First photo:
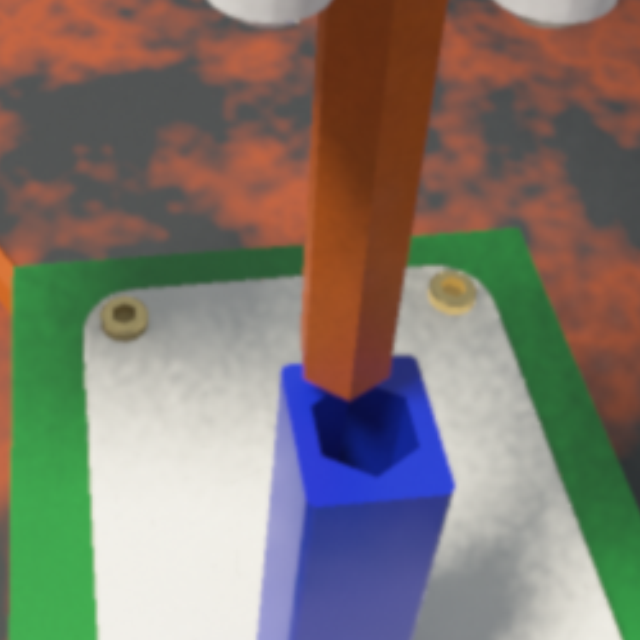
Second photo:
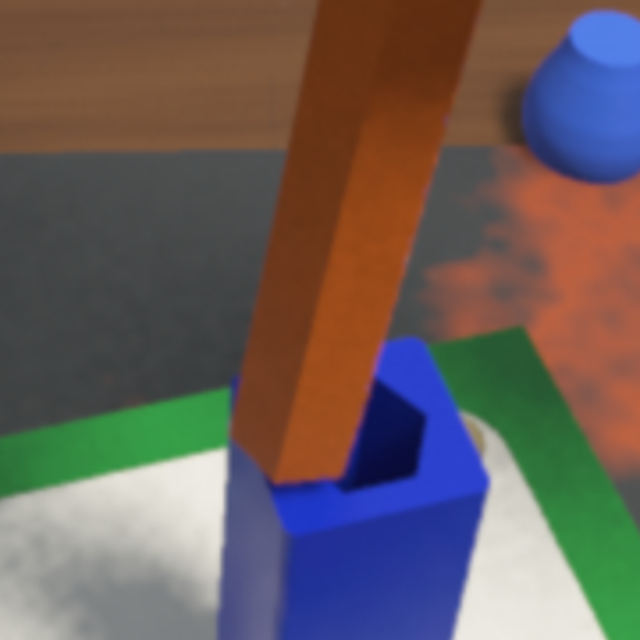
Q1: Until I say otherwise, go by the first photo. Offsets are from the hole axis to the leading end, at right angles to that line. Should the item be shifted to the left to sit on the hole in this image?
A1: No
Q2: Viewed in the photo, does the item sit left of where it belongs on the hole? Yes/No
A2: Yes
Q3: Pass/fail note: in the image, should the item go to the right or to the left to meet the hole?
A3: To the right
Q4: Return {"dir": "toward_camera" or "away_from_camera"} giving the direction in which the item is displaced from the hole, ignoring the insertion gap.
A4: {"dir": "away_from_camera"}
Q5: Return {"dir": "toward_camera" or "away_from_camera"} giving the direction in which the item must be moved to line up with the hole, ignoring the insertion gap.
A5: {"dir": "toward_camera"}
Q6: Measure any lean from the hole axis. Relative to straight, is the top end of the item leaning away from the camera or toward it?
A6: It leans 4.9 degrees toward the camera.
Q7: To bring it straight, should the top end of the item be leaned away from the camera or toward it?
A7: Lean it 4.9 degrees away from the camera.
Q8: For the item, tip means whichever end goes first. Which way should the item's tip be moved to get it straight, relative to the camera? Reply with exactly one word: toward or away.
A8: toward
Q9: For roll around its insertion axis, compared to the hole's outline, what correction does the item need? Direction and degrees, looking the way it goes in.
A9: Counterclockwise 5.7°
